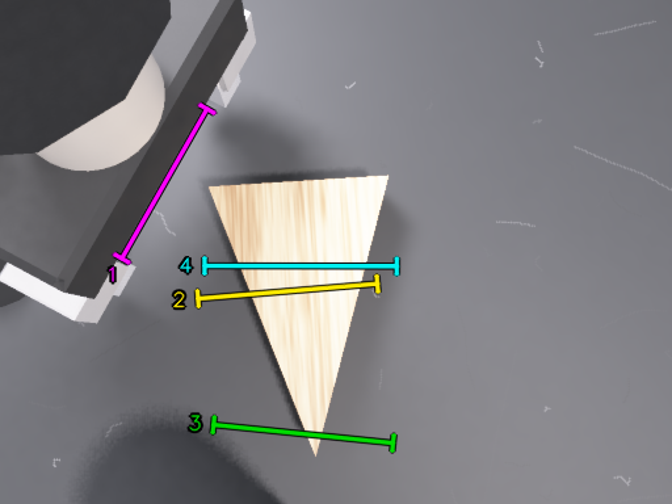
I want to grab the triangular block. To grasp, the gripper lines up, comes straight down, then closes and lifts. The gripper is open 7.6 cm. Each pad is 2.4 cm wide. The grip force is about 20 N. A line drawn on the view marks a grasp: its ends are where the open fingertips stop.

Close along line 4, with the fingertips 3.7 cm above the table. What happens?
The fingers miss it, and close on air.
